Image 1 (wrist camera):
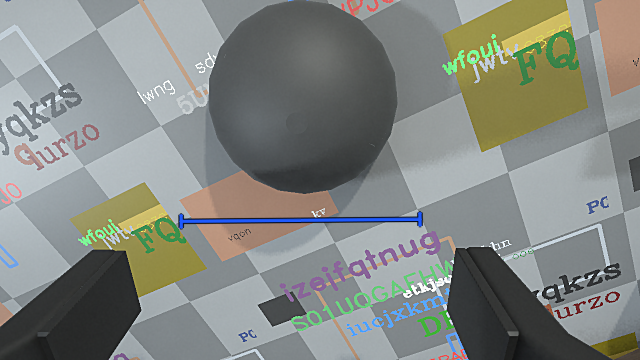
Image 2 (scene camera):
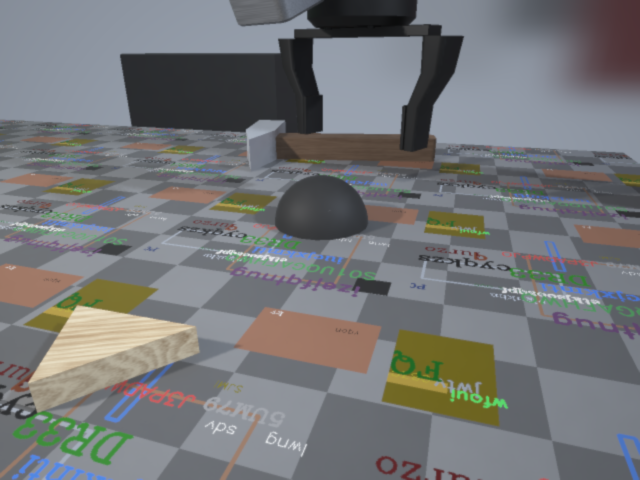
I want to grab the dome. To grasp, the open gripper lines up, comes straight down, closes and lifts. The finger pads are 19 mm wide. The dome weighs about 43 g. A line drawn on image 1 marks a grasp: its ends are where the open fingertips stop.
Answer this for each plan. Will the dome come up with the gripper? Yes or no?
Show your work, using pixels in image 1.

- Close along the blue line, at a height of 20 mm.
Open fingertips: (181, 221) and (419, 219)
Way in: clear.
Between the pads: nothing. They close 2 mm to the side of it.
Answer: No
